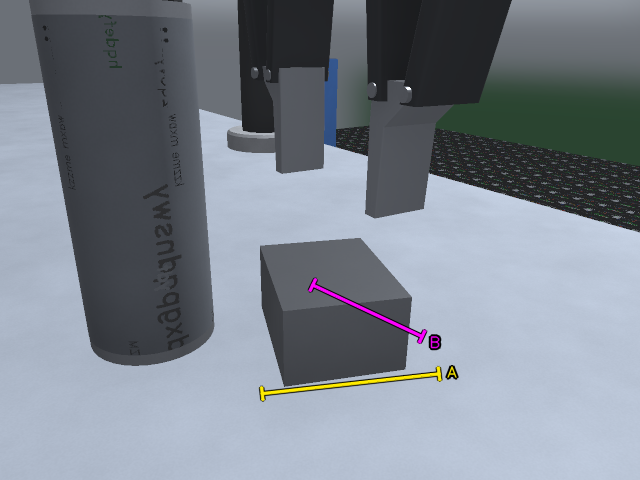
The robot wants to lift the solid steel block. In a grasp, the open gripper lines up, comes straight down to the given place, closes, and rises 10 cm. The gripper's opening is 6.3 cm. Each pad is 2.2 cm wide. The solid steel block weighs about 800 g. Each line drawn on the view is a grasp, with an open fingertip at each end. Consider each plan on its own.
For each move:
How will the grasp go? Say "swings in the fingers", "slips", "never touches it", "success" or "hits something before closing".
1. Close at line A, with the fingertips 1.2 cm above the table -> never touches it
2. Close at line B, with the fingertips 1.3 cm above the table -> hits something before closing
